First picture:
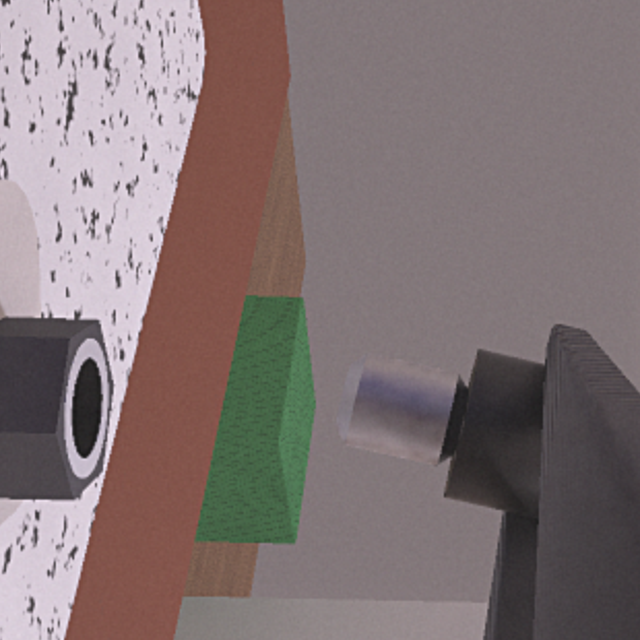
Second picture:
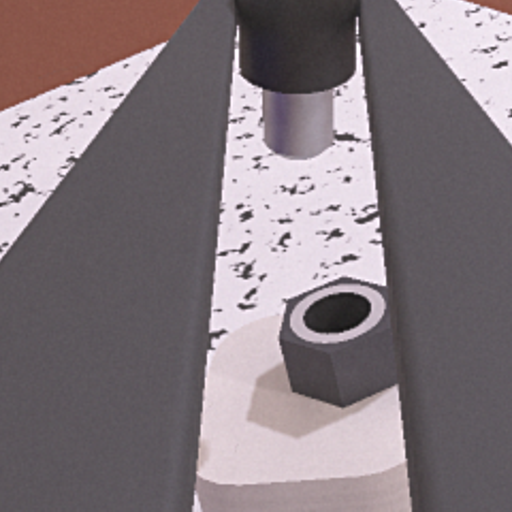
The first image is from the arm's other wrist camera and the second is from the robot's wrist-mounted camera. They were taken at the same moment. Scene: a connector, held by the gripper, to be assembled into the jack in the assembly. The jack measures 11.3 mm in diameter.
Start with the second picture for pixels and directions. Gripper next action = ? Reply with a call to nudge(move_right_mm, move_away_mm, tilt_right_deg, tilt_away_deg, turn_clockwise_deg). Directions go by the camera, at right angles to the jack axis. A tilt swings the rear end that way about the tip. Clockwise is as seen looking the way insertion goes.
nudge(0.0, -4.7, -11, 3, 0)
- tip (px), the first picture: (343, 395)
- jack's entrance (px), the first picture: (87, 407)
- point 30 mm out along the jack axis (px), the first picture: (357, 415)
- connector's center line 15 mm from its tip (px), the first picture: (469, 424)
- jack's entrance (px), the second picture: (337, 313)
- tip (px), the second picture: (298, 147)
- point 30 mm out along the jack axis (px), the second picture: (299, 149)
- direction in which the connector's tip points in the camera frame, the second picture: [0.01, 0.92, 0.39]
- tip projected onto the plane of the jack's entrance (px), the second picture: (333, 297)
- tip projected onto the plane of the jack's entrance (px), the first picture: (99, 388)
